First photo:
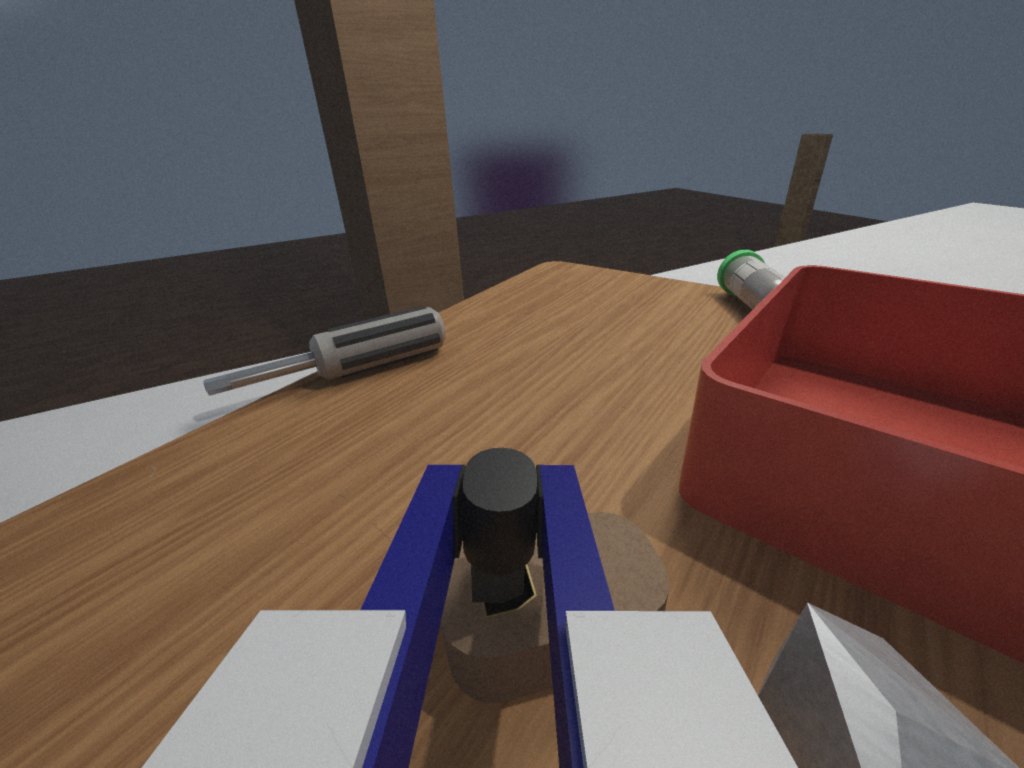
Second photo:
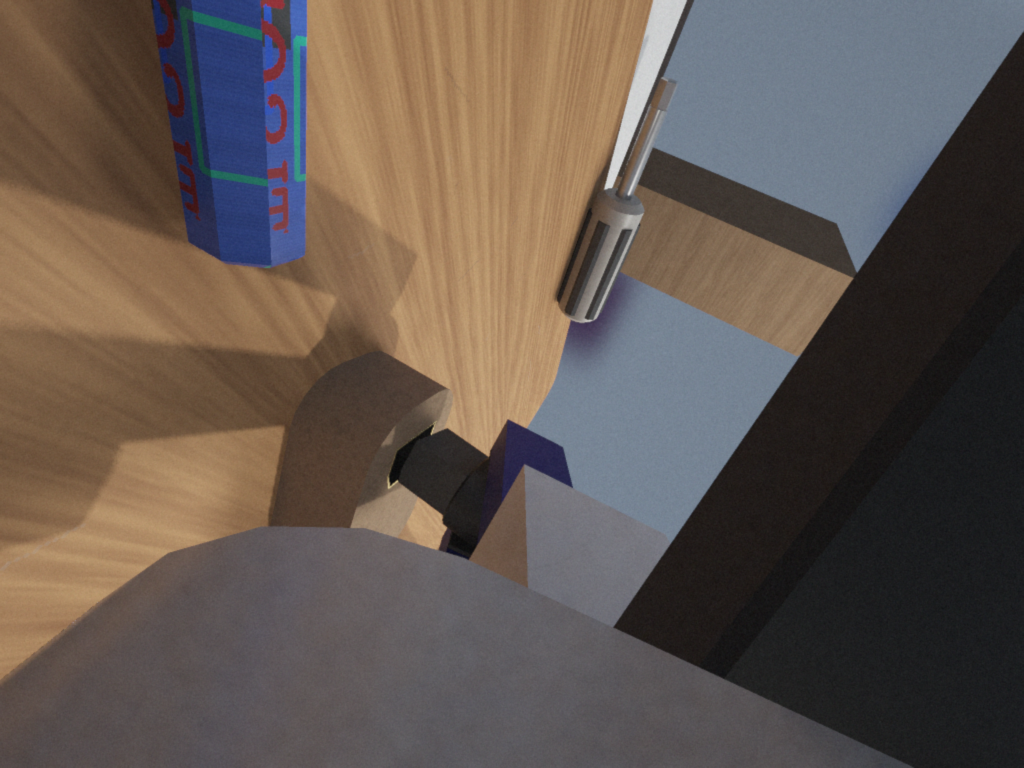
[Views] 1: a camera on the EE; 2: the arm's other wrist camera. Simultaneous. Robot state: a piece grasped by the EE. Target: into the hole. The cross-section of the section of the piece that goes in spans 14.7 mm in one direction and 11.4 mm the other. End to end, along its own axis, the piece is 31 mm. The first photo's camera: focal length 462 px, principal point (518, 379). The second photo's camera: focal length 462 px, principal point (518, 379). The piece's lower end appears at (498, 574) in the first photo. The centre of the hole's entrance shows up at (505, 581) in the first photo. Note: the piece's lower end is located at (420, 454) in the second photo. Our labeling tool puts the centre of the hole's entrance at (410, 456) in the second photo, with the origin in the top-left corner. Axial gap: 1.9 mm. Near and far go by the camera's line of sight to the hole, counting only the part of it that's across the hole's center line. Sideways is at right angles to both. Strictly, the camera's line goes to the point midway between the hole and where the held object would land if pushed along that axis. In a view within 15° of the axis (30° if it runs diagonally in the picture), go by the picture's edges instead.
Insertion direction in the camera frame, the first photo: [0.04, 0.86, 0.51]
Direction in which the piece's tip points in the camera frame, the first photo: [-0.03, 0.85, 0.52]
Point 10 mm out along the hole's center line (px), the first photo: (502, 553)
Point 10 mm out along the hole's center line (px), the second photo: (447, 479)
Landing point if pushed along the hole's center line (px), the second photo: (413, 450)
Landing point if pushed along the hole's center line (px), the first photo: (499, 579)
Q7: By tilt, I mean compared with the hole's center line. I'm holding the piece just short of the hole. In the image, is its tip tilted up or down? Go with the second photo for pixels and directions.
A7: Up
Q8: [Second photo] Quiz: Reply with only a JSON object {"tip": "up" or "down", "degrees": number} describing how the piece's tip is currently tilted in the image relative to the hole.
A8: {"tip": "up", "degrees": 4}
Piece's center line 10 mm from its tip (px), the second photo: (456, 480)
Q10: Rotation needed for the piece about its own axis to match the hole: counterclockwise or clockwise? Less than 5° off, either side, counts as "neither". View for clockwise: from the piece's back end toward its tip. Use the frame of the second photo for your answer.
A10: Counterclockwise
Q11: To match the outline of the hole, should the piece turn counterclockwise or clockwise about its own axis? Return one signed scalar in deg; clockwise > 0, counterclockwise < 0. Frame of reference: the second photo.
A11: -14
